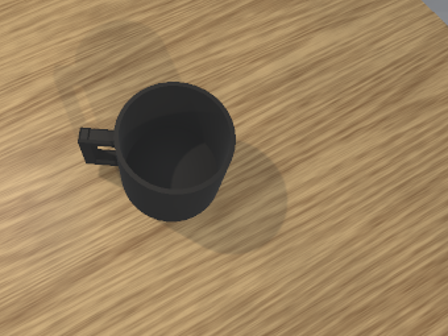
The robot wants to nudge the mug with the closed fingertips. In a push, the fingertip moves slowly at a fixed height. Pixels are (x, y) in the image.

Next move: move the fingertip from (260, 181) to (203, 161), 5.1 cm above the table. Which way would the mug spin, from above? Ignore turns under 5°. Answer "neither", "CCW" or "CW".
neither
